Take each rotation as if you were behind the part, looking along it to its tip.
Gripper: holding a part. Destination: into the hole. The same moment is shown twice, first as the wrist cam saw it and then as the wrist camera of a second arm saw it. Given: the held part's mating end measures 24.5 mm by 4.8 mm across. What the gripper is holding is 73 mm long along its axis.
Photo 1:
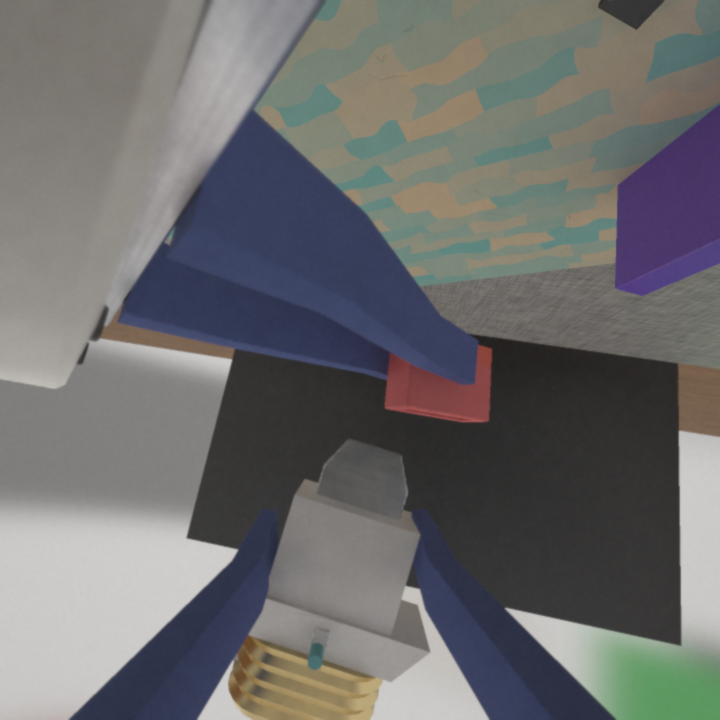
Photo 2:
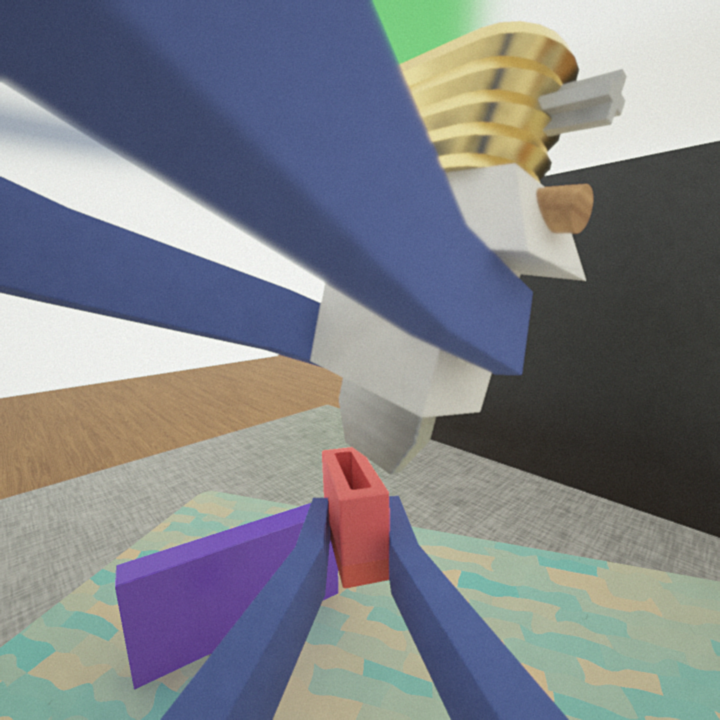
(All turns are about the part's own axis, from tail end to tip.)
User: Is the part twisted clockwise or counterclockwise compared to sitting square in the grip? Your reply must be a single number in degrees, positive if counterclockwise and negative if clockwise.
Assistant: +2

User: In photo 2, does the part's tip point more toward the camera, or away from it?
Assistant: Away
